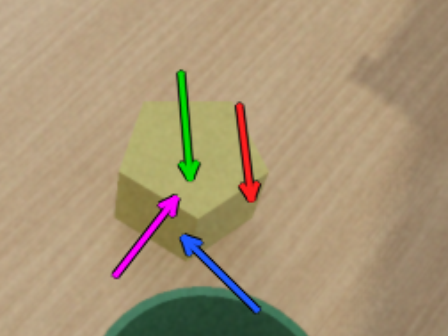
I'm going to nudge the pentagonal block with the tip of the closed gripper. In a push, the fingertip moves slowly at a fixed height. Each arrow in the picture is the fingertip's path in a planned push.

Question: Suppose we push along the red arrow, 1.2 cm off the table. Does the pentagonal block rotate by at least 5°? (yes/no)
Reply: yes

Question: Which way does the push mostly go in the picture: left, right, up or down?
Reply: down

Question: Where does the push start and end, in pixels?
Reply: From (239, 105) to (251, 198)
